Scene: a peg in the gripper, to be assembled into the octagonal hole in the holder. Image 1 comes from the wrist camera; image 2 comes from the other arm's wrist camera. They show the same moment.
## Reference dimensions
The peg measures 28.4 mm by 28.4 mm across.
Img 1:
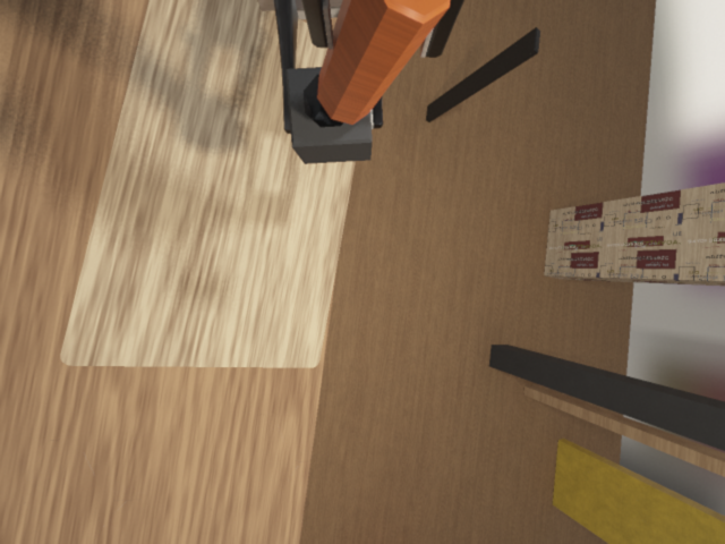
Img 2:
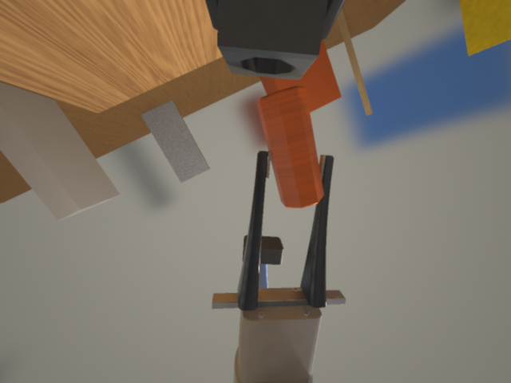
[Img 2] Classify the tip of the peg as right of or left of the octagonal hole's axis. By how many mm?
9 mm right
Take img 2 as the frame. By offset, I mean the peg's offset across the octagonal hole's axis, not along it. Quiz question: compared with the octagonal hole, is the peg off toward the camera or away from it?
Away from it
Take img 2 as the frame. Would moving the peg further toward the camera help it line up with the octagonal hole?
Yes
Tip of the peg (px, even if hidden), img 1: [344, 96]
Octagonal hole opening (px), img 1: [328, 100]
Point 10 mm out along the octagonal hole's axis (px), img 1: [326, 90]
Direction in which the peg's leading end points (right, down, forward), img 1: [-0.34, -0.07, 0.94]
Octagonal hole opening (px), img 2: [266, 66]
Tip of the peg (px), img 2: [279, 93]
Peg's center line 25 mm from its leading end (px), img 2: [288, 134]
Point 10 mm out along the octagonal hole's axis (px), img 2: [264, 86]
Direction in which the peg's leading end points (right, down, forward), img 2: [-0.26, -0.92, -0.30]
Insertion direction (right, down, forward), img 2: [0.09, -0.94, -0.32]
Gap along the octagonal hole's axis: 12 mm
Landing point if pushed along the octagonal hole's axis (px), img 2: [282, 70]
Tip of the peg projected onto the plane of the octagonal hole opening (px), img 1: [345, 107]
